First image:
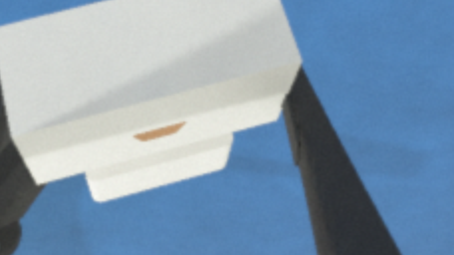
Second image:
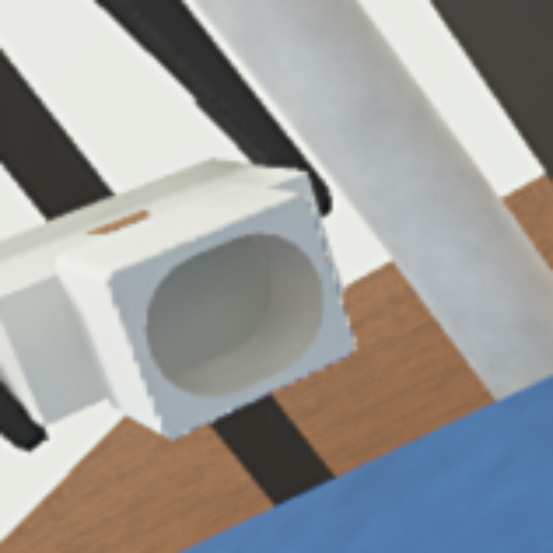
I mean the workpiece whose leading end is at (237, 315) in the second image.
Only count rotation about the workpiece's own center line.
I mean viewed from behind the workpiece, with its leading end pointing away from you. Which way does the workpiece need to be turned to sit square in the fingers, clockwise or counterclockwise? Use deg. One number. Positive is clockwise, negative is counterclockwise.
15
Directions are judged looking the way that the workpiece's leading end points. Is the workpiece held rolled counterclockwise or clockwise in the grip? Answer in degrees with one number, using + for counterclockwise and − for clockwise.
15
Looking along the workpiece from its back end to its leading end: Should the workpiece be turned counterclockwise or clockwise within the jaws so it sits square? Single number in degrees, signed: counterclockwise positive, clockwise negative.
-15
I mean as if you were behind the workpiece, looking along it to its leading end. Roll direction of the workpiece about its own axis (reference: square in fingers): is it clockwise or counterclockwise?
counterclockwise
